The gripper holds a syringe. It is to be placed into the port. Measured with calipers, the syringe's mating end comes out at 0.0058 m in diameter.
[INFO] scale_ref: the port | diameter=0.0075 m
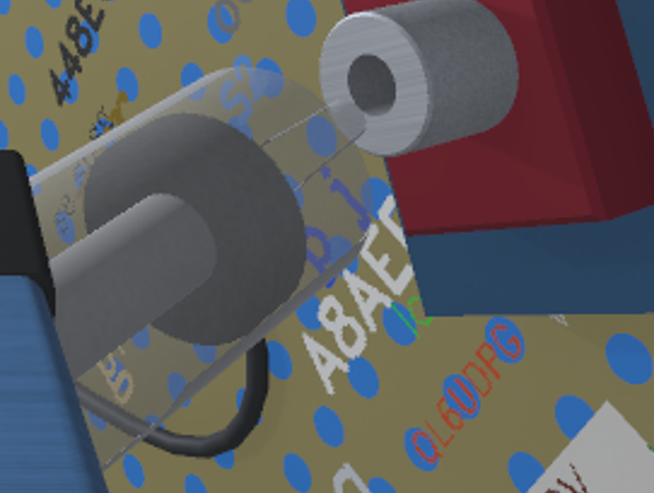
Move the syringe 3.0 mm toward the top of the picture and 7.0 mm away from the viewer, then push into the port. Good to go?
No. Swing the syringe's tail end 12° toward the top of the picture and 12° away from the viewer, pivoting on its leading end. Then make that move, and slide it straight in.
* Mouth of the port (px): (371, 85)
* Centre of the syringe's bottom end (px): (346, 119)
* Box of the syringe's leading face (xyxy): [327, 99, 366, 139]
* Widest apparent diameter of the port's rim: 64 px
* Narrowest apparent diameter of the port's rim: 46 px
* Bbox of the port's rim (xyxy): [347, 54, 396, 116]
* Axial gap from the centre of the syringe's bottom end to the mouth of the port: 12.2 mm
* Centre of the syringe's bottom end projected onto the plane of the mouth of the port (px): (423, 99)
